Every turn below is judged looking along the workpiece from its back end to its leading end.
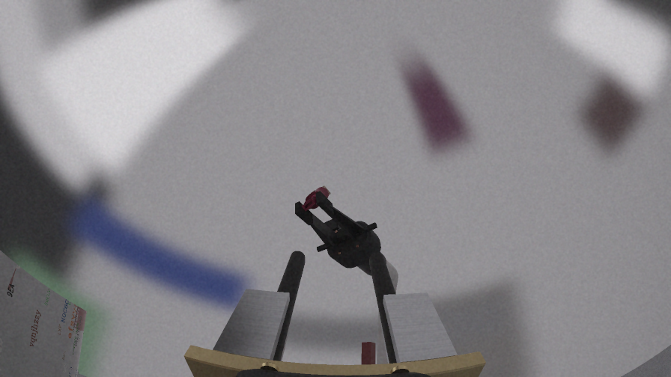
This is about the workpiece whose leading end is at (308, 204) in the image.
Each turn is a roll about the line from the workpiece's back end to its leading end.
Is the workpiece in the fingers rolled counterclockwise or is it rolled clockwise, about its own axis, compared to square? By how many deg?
Clockwise, 13°
